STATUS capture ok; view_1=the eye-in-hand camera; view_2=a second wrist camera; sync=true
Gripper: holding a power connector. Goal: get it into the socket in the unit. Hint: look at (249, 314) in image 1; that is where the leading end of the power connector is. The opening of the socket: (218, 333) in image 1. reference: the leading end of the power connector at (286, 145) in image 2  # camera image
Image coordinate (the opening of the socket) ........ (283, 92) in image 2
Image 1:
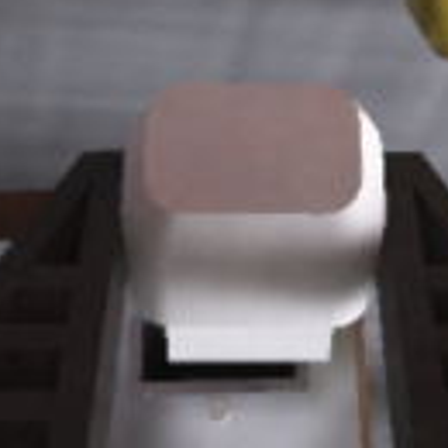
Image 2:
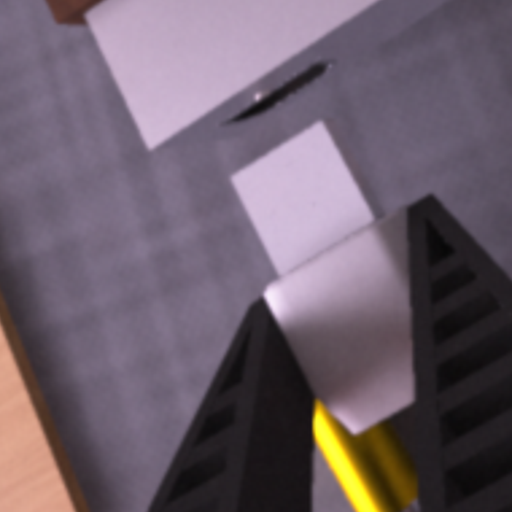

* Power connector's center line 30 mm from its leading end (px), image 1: (253, 177)
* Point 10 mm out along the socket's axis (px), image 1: (217, 295)
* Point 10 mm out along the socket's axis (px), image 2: (317, 156)
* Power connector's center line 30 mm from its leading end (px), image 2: (394, 352)
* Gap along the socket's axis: 6.6 mm
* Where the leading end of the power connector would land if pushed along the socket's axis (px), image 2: (264, 103)
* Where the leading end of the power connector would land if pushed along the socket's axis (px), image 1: (248, 338)
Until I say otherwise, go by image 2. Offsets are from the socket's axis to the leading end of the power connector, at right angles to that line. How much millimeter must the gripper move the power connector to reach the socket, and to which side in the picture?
3.1 mm to the right
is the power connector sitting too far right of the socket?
no
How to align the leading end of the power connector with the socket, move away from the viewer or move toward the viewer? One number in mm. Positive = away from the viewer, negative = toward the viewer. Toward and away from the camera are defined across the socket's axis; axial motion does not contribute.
-0.6
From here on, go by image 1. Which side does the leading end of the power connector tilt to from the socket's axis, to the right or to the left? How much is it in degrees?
0 degrees
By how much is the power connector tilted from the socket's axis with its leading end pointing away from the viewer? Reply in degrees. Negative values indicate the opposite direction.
-1
